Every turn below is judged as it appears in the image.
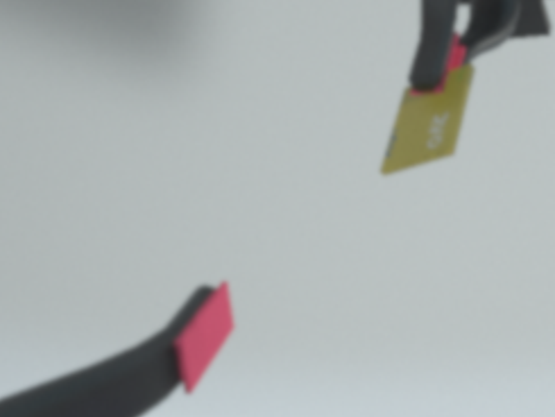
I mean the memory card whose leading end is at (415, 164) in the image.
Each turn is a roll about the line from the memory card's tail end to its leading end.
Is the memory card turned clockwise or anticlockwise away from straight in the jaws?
Anticlockwise
